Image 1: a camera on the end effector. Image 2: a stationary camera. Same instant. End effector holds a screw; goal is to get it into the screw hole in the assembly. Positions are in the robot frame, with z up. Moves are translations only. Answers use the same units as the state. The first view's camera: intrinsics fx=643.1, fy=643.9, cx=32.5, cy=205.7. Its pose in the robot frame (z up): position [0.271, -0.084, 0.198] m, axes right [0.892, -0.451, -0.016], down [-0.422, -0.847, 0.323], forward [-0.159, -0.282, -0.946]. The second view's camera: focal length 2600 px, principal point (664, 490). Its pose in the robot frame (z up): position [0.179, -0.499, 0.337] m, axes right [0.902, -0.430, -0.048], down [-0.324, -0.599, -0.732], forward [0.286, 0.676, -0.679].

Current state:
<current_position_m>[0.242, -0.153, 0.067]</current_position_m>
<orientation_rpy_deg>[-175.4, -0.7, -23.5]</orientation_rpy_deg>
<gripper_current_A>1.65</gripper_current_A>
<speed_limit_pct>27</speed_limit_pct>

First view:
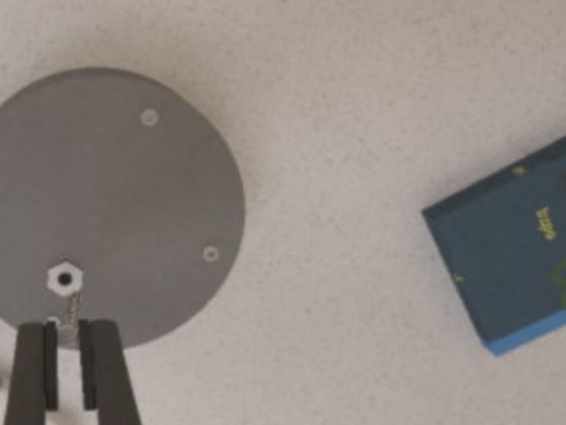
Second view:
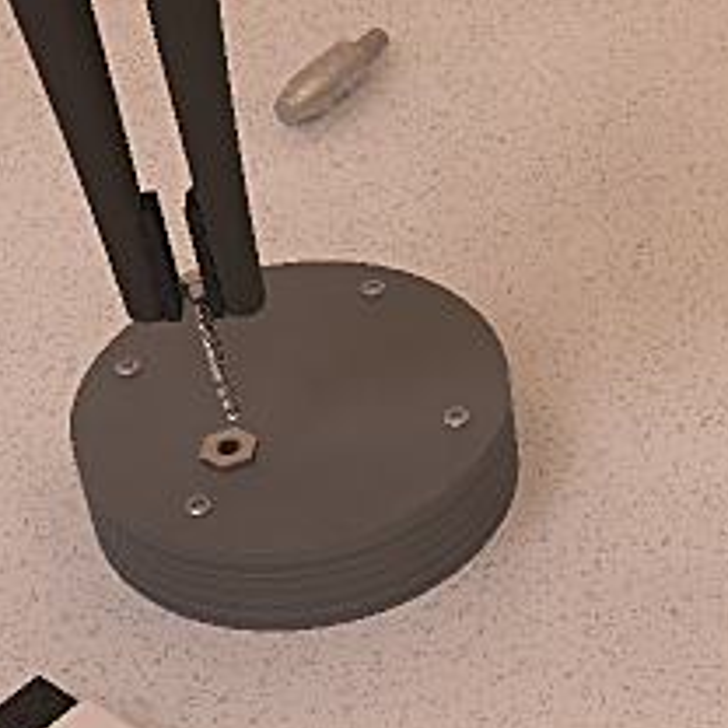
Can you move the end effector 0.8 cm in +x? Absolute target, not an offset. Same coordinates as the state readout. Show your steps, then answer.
Now at [0.242, -0.153, 0.067]
Move by [0.008, 0.000, 0.000]
x: 0.242 + 0.008 = 0.250
y: -0.153 + 0.000 = -0.153
z: 0.067 + 0.000 = 0.067
Answer: [0.250, -0.153, 0.067]
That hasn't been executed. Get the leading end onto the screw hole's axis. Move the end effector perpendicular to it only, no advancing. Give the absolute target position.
[0.240, -0.151, 0.067]
